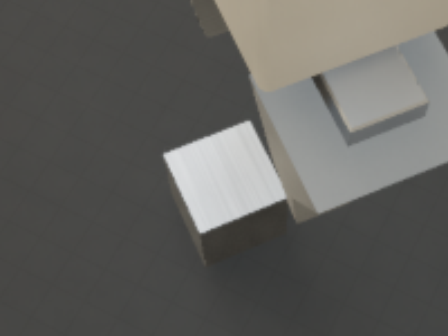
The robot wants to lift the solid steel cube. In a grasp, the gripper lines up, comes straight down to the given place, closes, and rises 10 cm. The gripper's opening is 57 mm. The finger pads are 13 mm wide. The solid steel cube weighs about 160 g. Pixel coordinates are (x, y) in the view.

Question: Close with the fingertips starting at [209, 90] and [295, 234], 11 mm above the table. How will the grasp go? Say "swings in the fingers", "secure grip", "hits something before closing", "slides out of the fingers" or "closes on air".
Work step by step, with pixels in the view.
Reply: Way in: clear.
The fingers overlap it by 17 mm from their tips.
Width at the pads: 27 mm
Once gripped, the pads press on it head-on.
Weight: about 160 g
Center of mass: [227, 195], 12 mm horizontally from the middle of where it's gripped
The pads can hold that.
Answer: secure grip
